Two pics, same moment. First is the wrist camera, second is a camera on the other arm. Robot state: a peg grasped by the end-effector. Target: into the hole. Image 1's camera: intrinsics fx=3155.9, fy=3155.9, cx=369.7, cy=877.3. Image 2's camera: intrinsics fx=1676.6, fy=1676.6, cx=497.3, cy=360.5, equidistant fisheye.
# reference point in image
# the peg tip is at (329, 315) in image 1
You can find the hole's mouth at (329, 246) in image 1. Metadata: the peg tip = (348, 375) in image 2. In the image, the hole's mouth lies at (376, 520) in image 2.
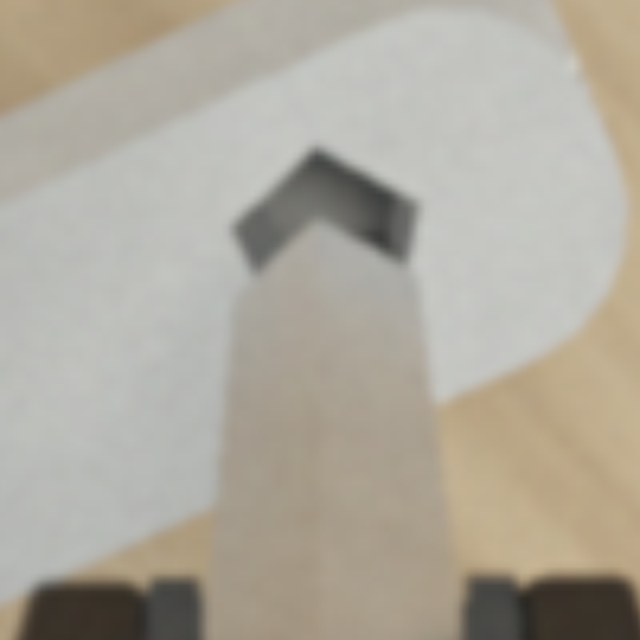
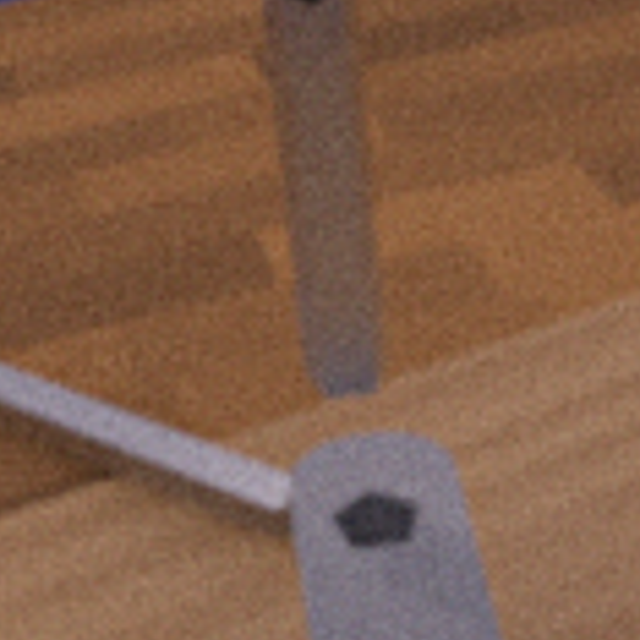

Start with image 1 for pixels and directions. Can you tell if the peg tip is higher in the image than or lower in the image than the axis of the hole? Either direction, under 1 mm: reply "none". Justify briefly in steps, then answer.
Tip at (329, 315), hole at (329, 246)
Gap along the axis ≈ 27.2 mm
Pushed straight in, it lands at (327, 217)
Its miss has a component of 28.8 px up in the image
Scale that way ≈ 13.83 px/mm
Offset = 28.8 / 13.83 = 2.1 mm
So: higher
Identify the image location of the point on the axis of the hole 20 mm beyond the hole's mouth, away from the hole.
(330, 318)
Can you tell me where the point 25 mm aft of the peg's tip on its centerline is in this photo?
(332, 428)
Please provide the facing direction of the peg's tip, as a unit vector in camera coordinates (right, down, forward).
[-0.02, -0.42, 0.91]
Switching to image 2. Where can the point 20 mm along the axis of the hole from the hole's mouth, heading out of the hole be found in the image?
(366, 416)
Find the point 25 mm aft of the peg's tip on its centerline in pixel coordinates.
(332, 226)
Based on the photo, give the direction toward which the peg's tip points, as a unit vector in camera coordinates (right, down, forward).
[0.03, 0.81, 0.59]
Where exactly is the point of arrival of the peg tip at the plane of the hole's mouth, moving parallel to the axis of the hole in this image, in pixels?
(363, 518)
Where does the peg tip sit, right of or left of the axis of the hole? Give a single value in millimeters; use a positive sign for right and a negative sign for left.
-2.0
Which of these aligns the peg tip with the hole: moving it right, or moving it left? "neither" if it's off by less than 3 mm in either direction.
neither
